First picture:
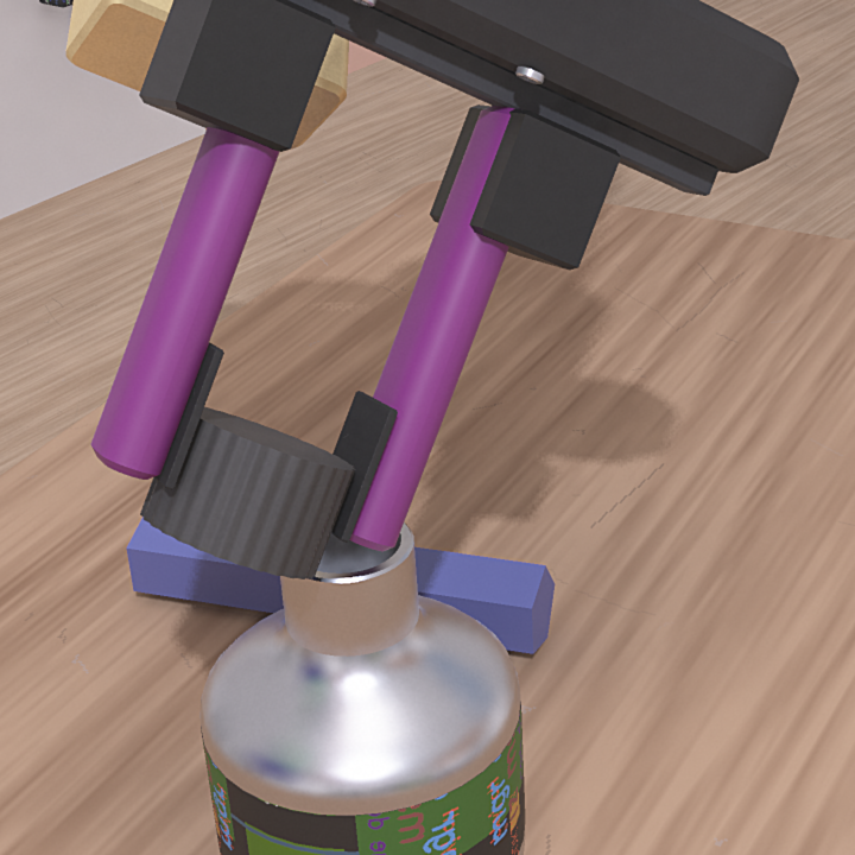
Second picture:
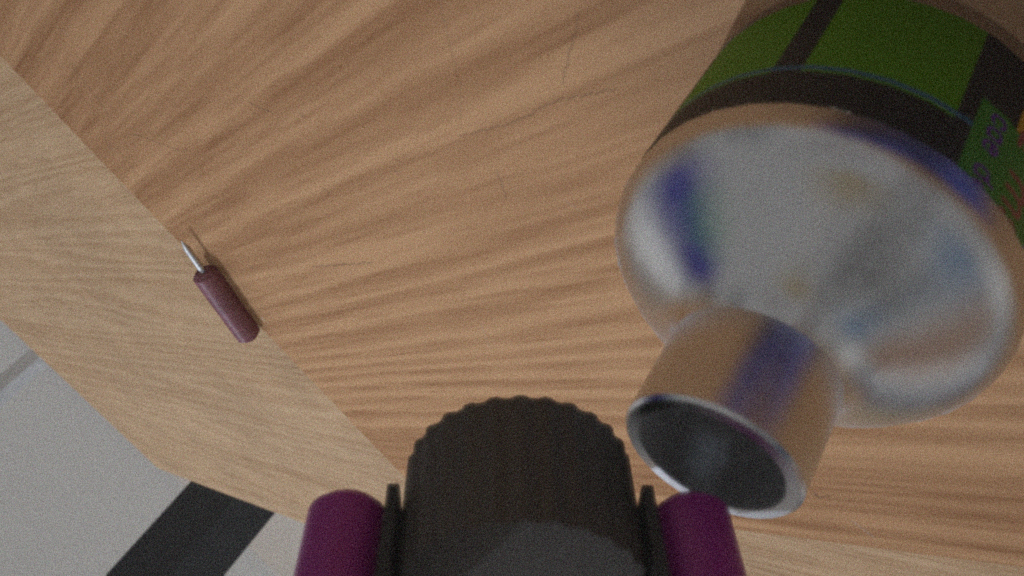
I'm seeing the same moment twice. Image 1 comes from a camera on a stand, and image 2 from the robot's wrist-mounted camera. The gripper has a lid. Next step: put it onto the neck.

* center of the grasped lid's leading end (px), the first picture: [228, 543]
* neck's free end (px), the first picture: [345, 541]
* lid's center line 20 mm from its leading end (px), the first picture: [267, 440]
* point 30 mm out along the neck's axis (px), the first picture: [332, 404]
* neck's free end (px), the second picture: [709, 461]
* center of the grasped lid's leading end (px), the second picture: [518, 474]
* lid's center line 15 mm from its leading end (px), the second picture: [520, 561]
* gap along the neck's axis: 11.5 mm
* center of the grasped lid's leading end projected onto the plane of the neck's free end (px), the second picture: [555, 416]
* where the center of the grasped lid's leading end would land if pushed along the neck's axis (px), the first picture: [235, 596]
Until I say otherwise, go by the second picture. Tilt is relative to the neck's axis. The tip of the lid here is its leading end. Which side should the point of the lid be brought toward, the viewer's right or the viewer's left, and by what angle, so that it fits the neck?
The viewer's right, 28.1°
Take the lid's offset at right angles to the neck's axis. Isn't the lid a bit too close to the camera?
No
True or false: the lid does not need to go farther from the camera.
True
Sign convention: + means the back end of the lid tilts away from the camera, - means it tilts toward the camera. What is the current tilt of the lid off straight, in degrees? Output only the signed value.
-20.7
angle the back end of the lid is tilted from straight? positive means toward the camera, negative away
+20.7°
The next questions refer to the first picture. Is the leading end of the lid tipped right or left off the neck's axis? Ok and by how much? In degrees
left, 26.8 degrees
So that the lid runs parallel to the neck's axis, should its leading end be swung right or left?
right
